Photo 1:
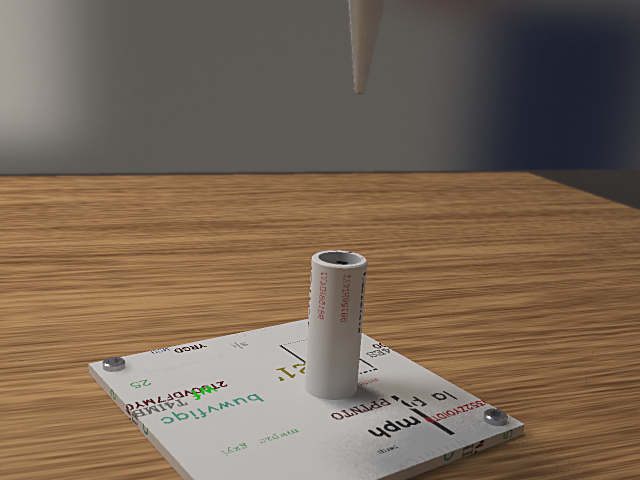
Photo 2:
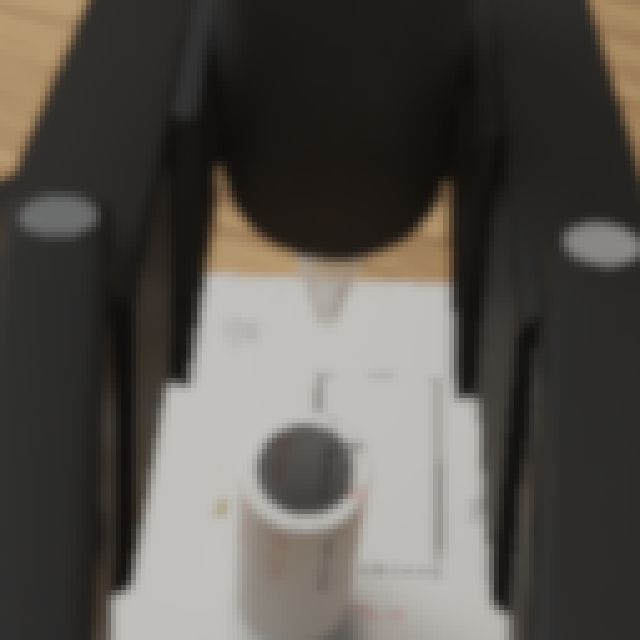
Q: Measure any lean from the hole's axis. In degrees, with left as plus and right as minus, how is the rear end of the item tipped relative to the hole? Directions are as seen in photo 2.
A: +2°

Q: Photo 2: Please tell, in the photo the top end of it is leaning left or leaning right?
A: left

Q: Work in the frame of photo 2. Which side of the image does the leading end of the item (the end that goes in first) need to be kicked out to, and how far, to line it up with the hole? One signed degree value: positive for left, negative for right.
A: 2°

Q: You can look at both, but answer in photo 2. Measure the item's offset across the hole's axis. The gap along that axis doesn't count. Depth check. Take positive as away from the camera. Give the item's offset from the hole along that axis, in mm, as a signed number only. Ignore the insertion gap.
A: -3.2

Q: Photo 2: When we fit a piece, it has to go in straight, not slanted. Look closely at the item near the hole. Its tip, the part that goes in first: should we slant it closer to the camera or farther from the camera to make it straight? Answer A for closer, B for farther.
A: A
